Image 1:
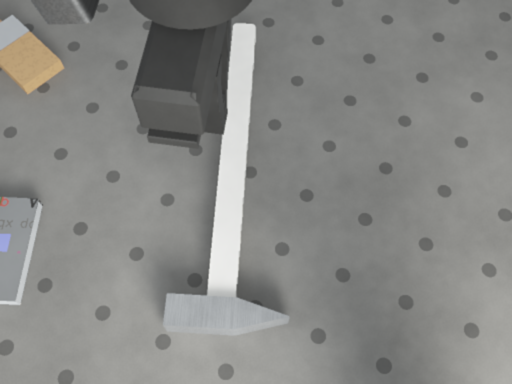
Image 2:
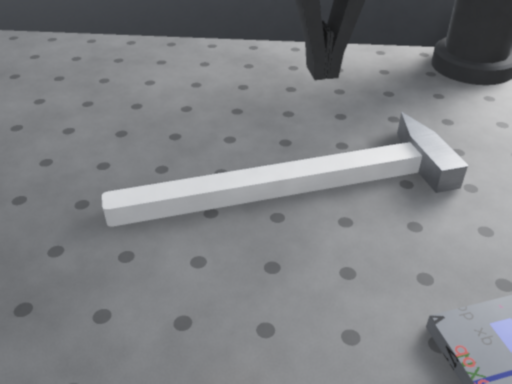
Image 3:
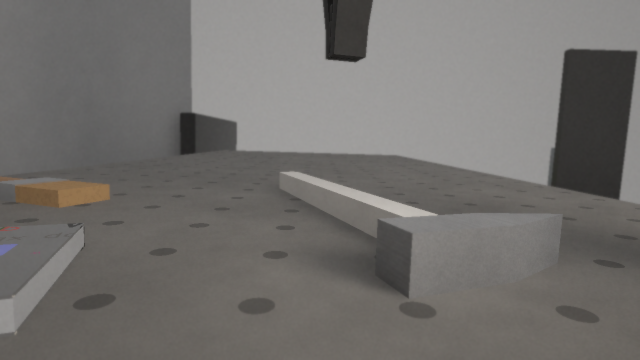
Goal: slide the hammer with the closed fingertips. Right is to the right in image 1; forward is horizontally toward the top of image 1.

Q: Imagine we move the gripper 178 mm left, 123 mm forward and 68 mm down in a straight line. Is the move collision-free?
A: Yes.
